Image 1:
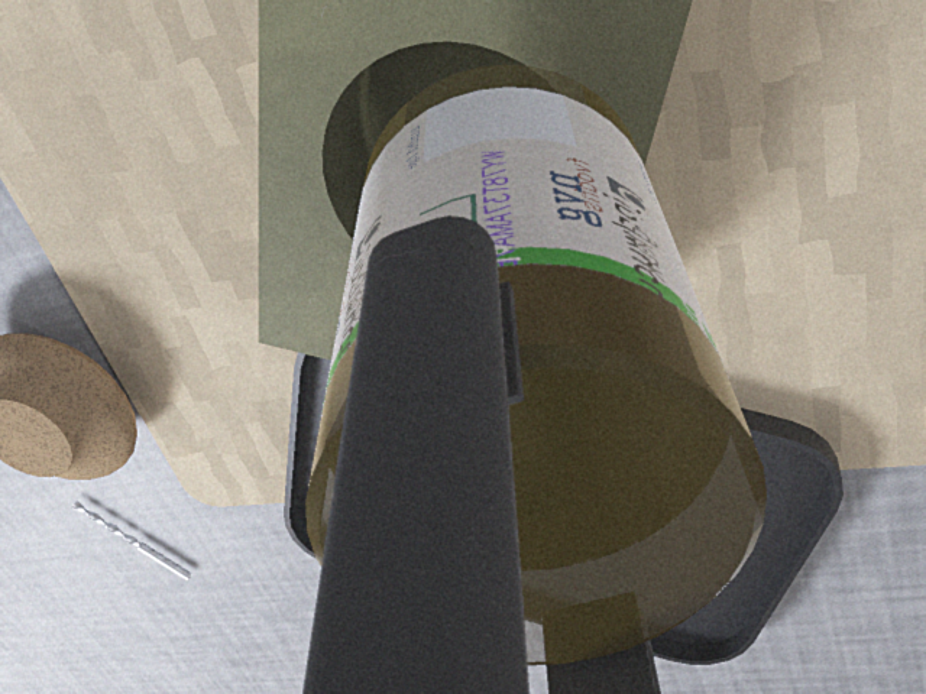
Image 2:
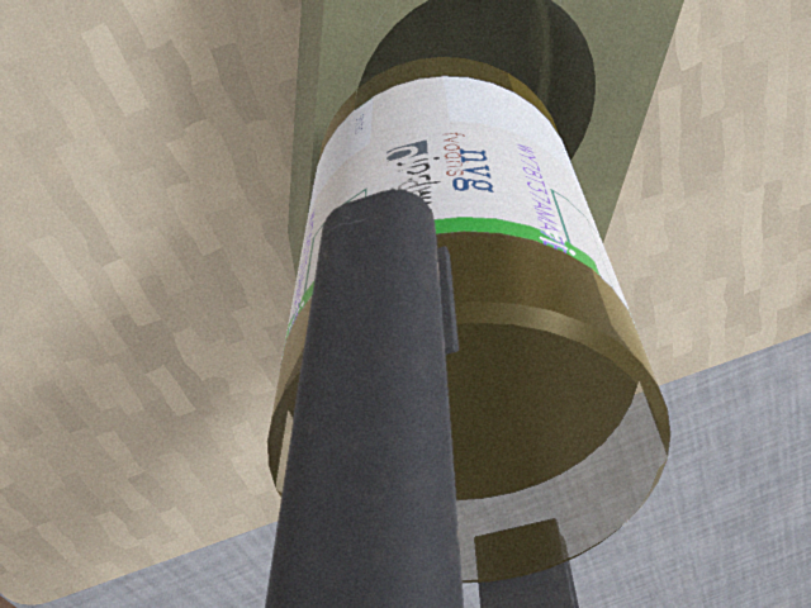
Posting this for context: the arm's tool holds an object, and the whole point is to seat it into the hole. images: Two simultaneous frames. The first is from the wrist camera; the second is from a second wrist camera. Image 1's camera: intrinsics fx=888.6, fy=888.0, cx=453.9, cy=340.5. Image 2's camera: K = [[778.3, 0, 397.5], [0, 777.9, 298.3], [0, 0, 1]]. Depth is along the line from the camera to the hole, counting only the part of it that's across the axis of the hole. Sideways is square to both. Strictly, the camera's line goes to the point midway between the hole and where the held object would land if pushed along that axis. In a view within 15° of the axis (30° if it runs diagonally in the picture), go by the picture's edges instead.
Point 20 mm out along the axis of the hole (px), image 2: (498, 144)
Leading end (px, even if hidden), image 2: (440, 174)
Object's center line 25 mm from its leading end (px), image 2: (444, 223)
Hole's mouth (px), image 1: (453, 180)
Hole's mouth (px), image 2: (477, 113)
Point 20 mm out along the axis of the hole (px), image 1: (436, 216)
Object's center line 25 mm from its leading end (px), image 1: (508, 254)
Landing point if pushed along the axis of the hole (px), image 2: (422, 140)
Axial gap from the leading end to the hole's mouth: 21 mm

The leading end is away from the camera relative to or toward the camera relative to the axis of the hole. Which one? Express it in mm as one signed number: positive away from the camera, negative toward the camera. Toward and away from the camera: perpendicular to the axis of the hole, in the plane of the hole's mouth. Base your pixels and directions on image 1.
-12

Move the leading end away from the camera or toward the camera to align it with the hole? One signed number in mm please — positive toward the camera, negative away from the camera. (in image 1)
-12
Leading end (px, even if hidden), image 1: (502, 198)

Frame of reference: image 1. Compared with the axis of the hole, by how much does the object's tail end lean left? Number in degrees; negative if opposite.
-11

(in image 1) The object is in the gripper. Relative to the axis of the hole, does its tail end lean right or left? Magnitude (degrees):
11 degrees right
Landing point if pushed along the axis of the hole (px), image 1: (516, 161)
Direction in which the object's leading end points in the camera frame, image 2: [0.00, -0.59, 0.81]
